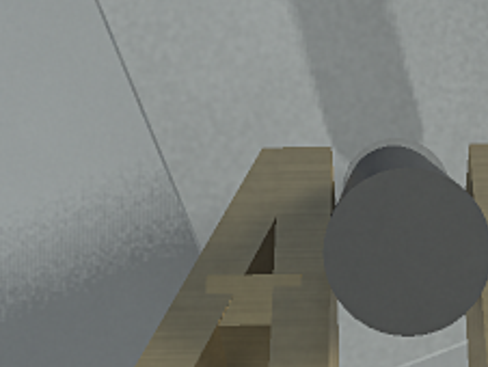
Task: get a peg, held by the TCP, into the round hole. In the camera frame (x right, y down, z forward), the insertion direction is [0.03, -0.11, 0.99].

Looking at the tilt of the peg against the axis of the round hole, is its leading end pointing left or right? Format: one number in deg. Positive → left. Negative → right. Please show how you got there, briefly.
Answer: Leading end at [394, 192]
30 mm back along its center line: [400, 221]
If it were straight, that would be at [384, 248]
The difference has a component of 15.8 px right
At about 16.05 px/mm, that's 15.8 / 16.05 = 1.0 mm
Its rear end leans asin(1.0 / 30) = 2° that way, so its leading end points left
Answer: +2

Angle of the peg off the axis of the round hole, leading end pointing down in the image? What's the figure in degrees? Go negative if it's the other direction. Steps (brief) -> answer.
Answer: Leading end at [394, 192]
30 mm back along its center line: [400, 221]
If it were straight, that would be at [384, 248]
The difference has a component of 26.7 px up in the image
At about 15.89 px/mm, that's 26.7 / 15.89 = 1.7 mm
Its rear end leans asin(1.7 / 30) = 3° that way, so its leading end points down in the image
Answer: +3

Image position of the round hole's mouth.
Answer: [396, 192]

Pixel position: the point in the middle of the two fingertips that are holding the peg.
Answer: [400, 194]

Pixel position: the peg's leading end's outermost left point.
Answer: [346, 192]

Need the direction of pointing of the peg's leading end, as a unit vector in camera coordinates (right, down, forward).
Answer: [-0.01, -0.05, 1.00]

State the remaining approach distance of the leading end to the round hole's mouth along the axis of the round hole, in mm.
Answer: Hard to tell from nearly end-on: about 0 to 10 mm. A side view would settle it.

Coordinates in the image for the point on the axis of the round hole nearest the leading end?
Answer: [395, 196]

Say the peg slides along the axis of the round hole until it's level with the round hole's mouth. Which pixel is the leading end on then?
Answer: [394, 189]
